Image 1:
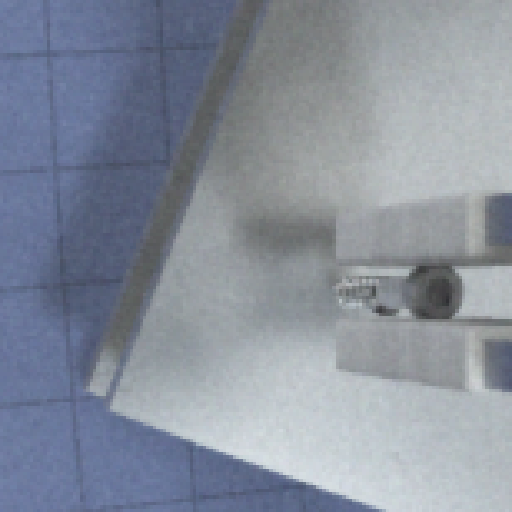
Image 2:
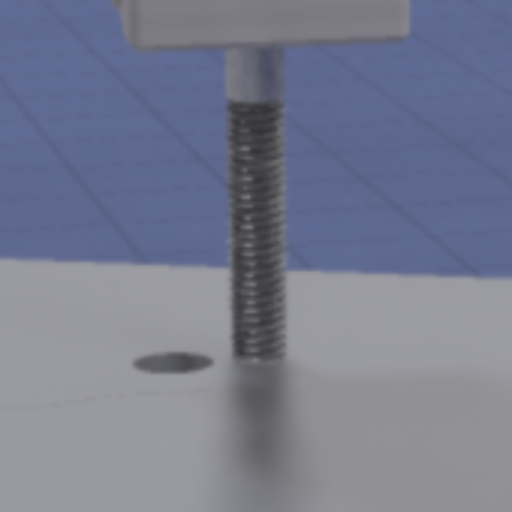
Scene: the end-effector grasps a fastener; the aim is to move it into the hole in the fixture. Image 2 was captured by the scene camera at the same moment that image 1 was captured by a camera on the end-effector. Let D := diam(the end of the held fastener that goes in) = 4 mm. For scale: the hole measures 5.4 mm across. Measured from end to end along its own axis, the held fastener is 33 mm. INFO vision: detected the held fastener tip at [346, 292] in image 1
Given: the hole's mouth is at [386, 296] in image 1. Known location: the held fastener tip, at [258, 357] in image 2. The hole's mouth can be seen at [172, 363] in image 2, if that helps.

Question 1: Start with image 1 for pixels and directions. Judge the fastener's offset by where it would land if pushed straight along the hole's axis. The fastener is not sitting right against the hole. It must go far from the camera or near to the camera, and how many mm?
Far from the camera, by 5.6 mm.
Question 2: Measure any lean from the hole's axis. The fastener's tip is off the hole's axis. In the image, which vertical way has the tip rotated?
Down
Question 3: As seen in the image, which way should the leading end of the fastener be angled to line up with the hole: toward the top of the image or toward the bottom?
top
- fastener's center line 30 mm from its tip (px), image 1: [429, 292]
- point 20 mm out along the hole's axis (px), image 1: [442, 304]
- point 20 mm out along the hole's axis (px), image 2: [167, 62]
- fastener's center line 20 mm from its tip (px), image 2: [255, 59]
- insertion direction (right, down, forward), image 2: [0.01, 0.99, 0.11]
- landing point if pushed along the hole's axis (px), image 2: [258, 360]
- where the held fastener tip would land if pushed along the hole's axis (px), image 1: [346, 292]
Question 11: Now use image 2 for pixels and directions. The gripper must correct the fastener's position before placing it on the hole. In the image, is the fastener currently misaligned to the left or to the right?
To the right
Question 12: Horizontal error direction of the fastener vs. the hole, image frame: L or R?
R
